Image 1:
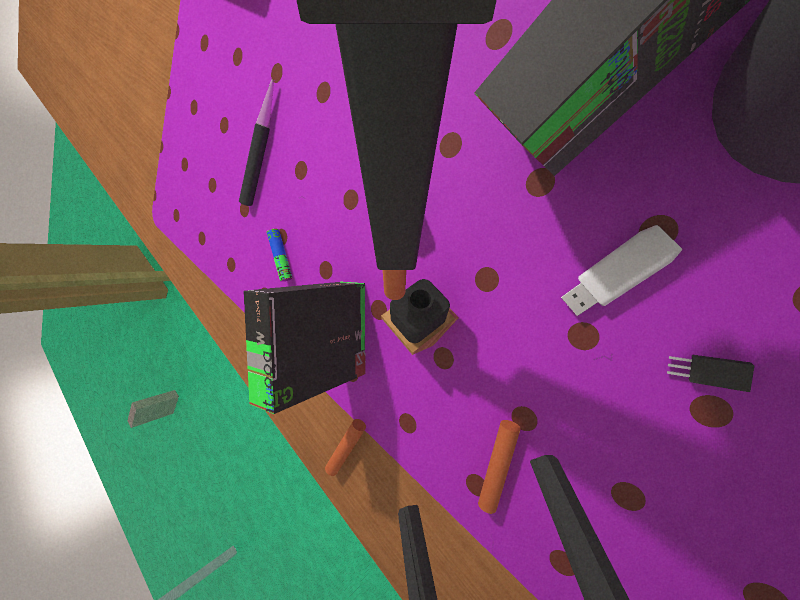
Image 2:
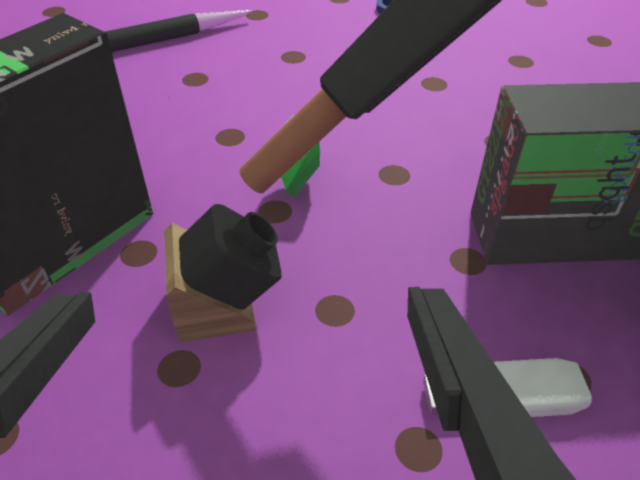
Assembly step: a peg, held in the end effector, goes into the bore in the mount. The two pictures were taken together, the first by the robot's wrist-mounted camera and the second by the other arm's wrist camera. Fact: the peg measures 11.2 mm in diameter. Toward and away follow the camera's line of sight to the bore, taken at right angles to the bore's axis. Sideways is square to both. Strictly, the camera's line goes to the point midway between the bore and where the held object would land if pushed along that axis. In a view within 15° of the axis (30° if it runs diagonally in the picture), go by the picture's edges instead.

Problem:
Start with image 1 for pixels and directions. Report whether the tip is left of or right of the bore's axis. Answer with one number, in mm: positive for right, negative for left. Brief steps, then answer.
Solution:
Tip at [394, 290], bore at [420, 298]
Gap along the axis ≈ 8.4 mm
Pushed straight in, it lands at [394, 297]
Its miss has a component of 25.8 px left
Scale that way ≈ 1.84 px/mm
Offset = 25.8 / 1.84 = 14.0 mm
Answer: -14.0

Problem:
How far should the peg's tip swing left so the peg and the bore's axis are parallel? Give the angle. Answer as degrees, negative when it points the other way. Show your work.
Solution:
Tip at [394, 290]
10 mm back along its center line: [394, 281]
If it were straight, that would be at [394, 281]
The difference has a component of 0.1 px right
At about 2.01 px/mm, that's 0.1 / 2.01 = 0.0 mm
Its rear end leans asin(0.0 / 10) = 0° that way
Answer: 0

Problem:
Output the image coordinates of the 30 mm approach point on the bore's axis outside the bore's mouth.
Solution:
[424, 271]

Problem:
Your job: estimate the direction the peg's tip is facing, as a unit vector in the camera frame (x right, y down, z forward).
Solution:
[0.00, 0.43, 0.90]

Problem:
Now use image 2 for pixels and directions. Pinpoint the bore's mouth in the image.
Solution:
[262, 228]

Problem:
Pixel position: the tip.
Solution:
[252, 180]

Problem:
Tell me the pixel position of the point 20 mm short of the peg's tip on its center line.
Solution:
[294, 140]

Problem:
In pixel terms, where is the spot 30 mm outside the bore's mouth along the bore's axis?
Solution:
[326, 171]

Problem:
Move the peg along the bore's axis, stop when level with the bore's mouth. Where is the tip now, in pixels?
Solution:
[235, 196]

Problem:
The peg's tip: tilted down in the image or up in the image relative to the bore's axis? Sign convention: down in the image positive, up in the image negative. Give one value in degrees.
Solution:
0

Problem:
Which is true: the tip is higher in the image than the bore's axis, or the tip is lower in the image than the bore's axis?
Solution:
Higher
